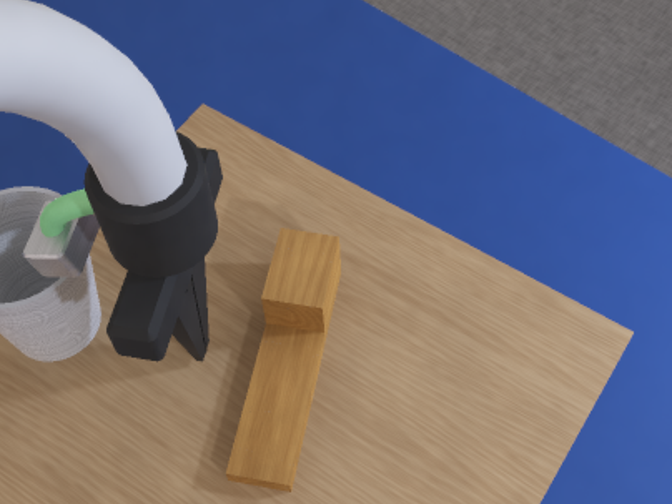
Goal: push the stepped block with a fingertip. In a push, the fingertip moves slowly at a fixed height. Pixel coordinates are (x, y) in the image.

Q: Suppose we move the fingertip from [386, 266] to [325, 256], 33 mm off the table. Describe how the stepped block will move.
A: It slides, and turns counterclockwise by about 5° (seen from above).
